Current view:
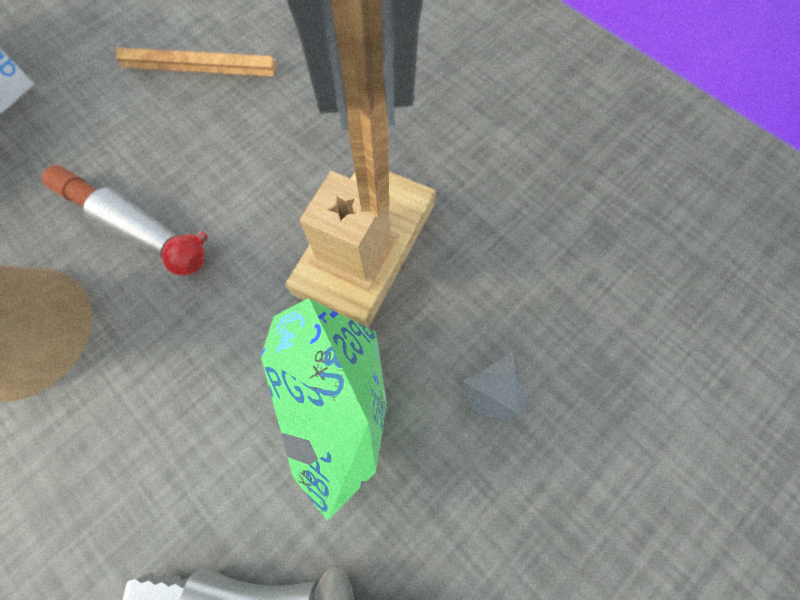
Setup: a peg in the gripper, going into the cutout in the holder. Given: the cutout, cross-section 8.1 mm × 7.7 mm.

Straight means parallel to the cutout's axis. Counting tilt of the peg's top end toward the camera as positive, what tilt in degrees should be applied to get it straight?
-7°

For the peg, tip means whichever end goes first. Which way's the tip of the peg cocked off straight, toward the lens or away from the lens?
Away

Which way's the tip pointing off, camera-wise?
Away from the camera.

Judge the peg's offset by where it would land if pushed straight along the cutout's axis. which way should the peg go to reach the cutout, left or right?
left

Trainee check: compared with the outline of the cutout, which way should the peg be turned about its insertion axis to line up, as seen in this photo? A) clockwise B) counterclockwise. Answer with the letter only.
A

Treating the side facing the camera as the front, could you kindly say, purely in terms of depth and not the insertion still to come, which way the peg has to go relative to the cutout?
Toward the back
